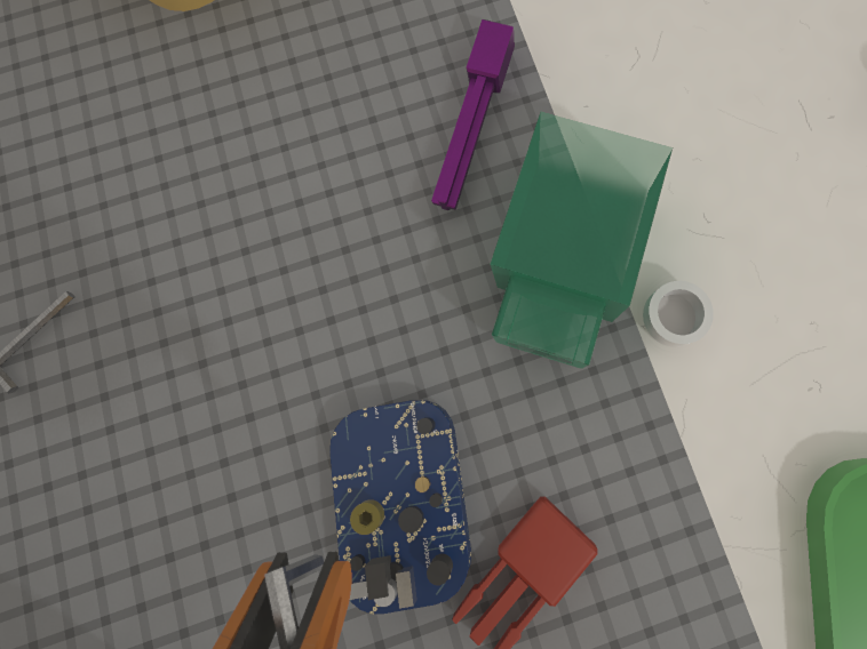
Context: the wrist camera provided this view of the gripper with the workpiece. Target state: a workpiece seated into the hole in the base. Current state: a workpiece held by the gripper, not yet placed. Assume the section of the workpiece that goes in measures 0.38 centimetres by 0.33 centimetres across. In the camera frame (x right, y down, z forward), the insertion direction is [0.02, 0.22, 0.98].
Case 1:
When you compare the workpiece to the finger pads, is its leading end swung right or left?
left
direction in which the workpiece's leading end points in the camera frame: [-0.12, 0.38, 0.92]
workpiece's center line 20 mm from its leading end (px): x=297, y=571

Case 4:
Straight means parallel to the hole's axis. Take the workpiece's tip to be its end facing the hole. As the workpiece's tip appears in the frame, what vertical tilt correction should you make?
Tip tilted up

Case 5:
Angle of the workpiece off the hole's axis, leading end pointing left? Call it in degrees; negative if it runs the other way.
8.1

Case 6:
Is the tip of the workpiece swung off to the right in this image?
No.
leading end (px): x=316, y=562
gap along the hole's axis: 41.8 mm

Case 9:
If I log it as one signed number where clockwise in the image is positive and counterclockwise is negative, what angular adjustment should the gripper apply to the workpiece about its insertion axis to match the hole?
11.2°
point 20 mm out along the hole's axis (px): x=345, y=533
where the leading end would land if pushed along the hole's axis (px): x=365, y=524

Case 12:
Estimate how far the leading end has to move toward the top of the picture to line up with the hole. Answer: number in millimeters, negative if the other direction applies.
1.8

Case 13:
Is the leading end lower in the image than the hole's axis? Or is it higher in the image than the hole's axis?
lower
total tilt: 12.7°
